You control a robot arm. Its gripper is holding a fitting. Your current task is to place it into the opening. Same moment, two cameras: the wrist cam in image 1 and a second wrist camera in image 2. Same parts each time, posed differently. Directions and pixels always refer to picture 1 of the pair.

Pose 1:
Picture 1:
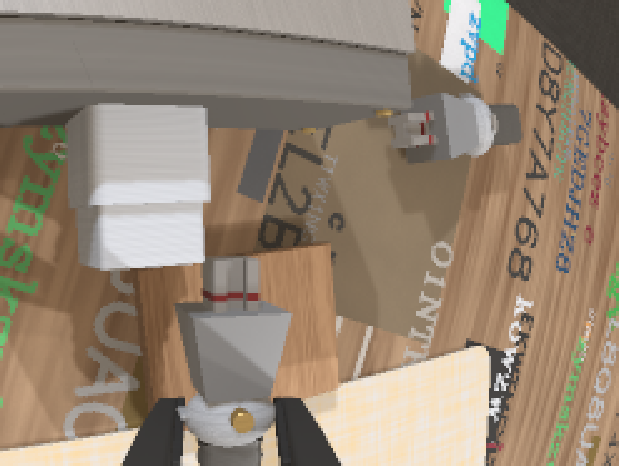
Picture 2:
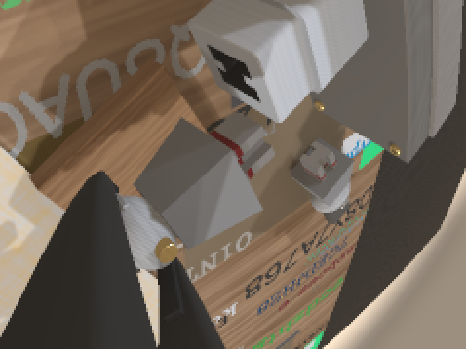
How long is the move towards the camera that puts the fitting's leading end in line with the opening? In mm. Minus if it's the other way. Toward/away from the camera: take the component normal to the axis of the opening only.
10.7
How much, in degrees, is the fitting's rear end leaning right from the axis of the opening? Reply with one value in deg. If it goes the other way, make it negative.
-2.5
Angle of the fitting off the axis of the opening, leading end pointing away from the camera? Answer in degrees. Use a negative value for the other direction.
-0.6
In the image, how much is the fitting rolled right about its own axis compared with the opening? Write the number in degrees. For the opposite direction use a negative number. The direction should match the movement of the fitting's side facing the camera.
-10.3
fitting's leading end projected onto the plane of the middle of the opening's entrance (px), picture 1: x=230, y=256
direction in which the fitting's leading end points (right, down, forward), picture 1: [0.00, -1.00, -0.03]
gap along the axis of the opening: 0.5 mm

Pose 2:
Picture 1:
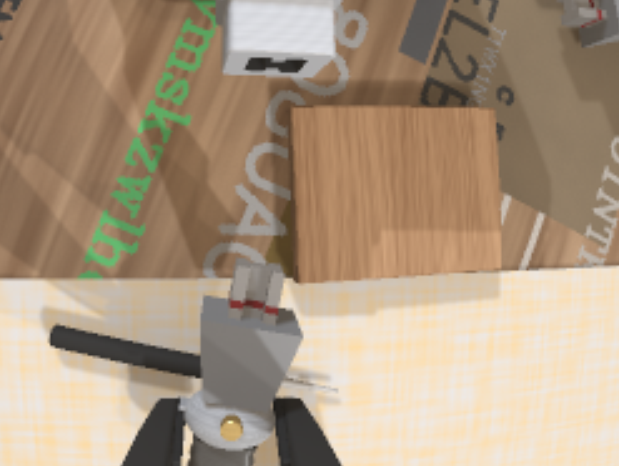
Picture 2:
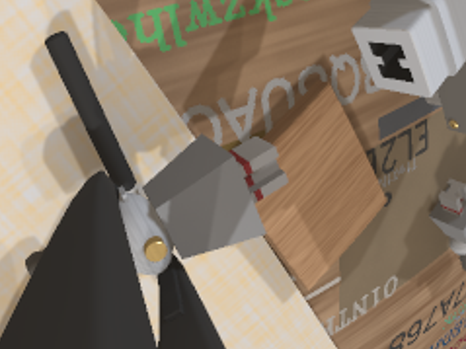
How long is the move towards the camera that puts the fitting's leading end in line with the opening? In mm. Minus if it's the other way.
5.4
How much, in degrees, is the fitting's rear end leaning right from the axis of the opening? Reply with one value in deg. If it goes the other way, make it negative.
-9.8
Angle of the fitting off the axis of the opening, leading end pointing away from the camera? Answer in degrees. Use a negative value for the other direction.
-5.7
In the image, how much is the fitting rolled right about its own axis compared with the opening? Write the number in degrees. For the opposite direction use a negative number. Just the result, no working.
-4.0
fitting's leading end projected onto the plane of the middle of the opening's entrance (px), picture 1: x=262, y=69
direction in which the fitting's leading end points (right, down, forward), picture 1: [0.17, -0.97, -0.14]
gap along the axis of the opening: 53.3 mm

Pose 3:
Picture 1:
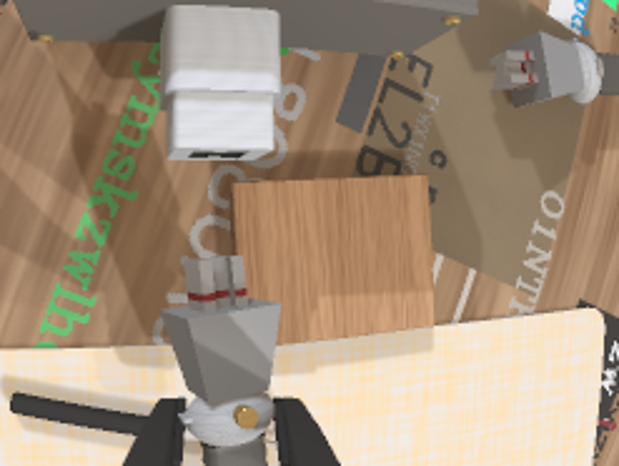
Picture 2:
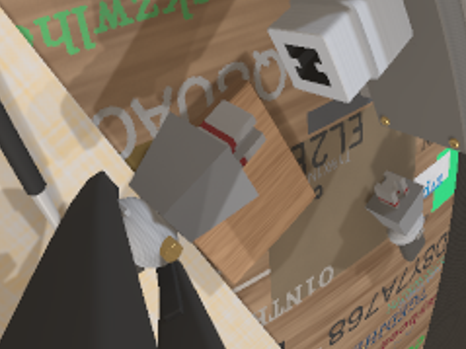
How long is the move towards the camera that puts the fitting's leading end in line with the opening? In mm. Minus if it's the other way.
0.5
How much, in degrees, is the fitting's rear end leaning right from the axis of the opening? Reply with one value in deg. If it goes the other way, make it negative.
6.0
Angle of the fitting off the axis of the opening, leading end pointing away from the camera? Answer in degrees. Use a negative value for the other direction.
-0.2
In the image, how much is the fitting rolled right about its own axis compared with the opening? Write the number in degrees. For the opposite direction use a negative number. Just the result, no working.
12.5
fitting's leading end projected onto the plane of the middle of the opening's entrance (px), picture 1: x=211, y=155
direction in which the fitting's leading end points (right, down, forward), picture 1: [-0.11, -0.99, 0.00]
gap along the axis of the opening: 28.7 mm

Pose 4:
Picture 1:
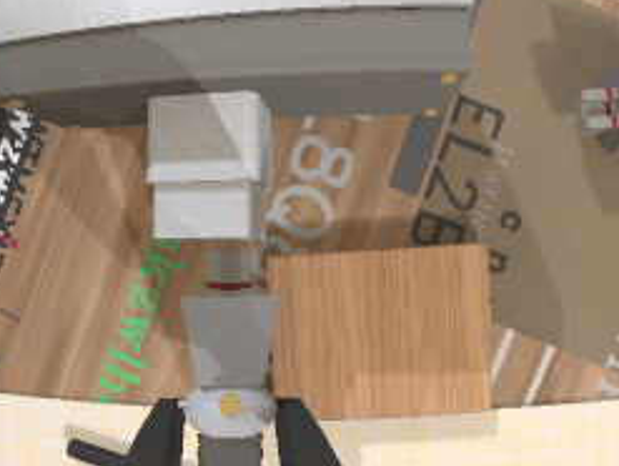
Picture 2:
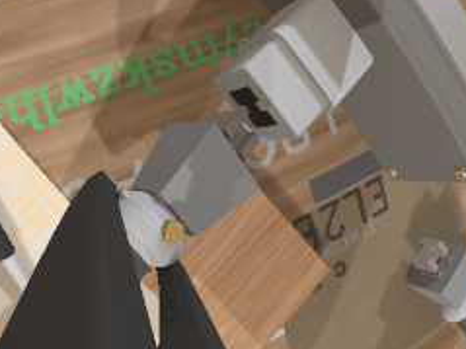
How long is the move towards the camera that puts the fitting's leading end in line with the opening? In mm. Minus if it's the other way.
7.9
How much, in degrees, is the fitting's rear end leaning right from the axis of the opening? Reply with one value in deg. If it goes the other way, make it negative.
0.2
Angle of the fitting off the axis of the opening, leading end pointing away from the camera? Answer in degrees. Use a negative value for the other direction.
10.6
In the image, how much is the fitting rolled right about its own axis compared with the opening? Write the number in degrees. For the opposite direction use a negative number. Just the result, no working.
12.7
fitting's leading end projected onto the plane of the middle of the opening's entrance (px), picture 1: x=229, y=240
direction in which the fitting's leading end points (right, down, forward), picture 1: [0.00, -0.98, 0.22]
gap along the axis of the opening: 4.0 mm
